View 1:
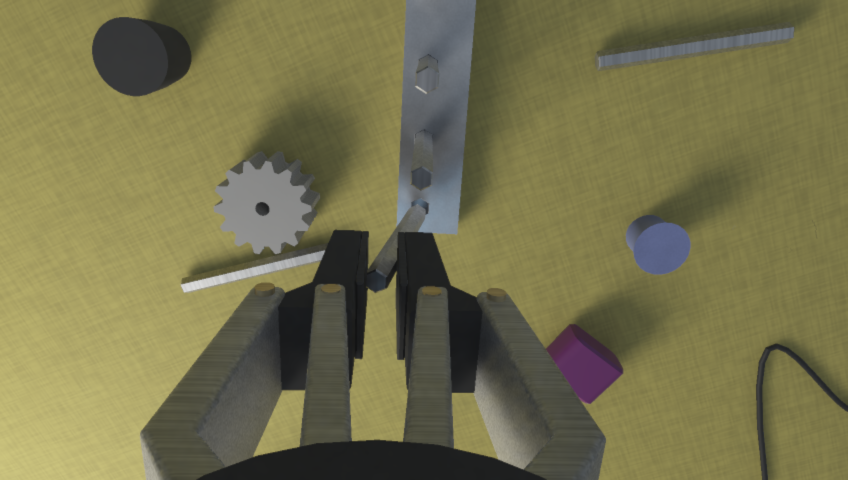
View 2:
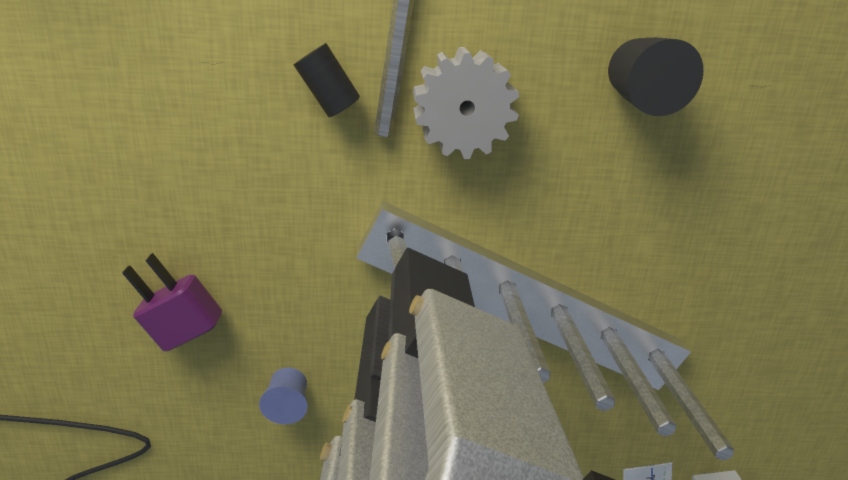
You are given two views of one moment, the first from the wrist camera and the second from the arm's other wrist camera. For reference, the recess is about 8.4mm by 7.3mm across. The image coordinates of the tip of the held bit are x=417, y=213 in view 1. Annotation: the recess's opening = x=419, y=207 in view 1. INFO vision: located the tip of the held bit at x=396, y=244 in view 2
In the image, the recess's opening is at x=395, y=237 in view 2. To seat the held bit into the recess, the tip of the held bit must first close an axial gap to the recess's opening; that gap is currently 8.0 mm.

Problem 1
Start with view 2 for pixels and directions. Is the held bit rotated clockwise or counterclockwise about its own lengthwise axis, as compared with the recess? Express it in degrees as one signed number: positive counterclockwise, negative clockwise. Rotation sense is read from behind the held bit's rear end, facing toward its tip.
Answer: 0

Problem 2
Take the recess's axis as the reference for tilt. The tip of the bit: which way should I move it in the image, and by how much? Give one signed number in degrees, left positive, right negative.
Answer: -5°

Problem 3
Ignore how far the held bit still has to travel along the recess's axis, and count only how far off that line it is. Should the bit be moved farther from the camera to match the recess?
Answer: Yes

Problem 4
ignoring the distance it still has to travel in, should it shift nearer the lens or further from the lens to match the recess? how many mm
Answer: further from the lens, 0.7 mm

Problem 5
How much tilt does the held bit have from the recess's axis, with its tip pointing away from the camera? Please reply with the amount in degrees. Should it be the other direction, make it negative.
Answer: 7

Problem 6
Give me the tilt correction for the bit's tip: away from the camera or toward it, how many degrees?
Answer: Toward the camera, 7°

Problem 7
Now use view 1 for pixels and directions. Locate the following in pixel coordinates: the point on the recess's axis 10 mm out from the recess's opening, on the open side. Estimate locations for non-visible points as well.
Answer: x=419, y=214

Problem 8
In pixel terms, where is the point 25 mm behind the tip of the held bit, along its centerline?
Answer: x=406, y=231

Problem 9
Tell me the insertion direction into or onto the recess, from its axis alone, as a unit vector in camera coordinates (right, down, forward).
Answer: [0.03, -0.34, 0.94]

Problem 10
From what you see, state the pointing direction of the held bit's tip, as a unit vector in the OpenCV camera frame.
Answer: [0.17, -0.31, 0.93]

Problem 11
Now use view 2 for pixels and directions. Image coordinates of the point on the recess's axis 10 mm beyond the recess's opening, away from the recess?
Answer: x=395, y=247

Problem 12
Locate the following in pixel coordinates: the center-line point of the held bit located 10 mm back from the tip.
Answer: x=399, y=251

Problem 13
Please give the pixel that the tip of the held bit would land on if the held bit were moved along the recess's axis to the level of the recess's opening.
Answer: x=396, y=236

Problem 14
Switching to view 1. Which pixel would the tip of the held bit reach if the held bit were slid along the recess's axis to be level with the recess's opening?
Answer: x=417, y=207

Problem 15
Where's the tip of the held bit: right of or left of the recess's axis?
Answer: left
